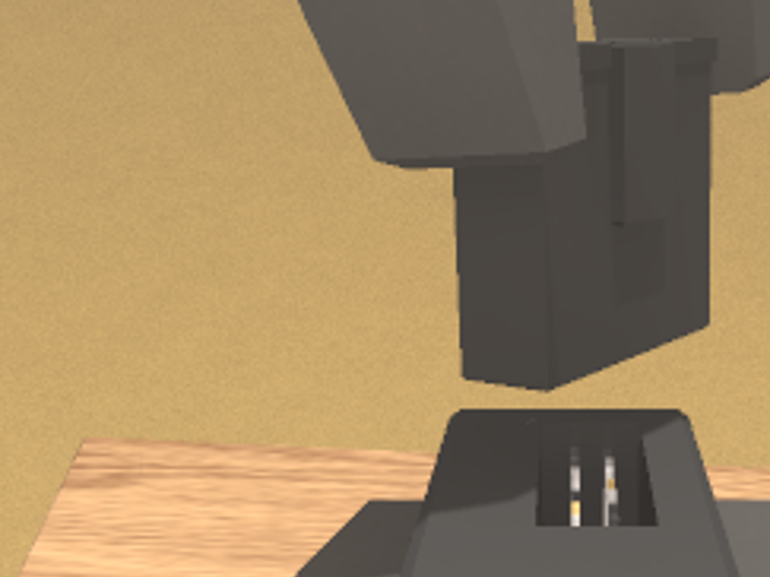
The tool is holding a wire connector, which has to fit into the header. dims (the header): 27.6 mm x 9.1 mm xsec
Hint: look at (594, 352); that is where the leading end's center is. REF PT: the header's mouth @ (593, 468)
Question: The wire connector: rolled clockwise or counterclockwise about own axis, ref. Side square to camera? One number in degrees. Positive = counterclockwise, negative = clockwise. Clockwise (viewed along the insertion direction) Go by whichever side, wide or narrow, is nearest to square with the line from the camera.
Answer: -32

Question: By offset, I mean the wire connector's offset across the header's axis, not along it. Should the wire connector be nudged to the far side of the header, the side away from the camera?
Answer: No

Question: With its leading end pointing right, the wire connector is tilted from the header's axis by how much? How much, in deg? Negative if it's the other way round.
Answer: +1

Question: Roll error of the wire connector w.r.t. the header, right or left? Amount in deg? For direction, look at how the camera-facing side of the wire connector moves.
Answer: 33° left

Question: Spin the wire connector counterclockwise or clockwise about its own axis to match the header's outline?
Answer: counterclockwise
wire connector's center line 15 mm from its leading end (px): (591, 179)
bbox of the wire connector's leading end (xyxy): [461, 319, 709, 393]
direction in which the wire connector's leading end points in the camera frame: [0.02, 0.96, 0.27]
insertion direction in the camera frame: [0.01, 0.96, 0.26]
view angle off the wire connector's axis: 77°
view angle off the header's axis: 72°

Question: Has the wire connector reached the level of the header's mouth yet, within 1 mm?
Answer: no
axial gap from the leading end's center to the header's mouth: 8.2 mm
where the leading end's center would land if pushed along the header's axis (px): (594, 442)
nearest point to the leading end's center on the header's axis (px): (593, 373)
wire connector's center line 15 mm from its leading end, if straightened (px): (594, 179)
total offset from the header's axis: 7.6 mm
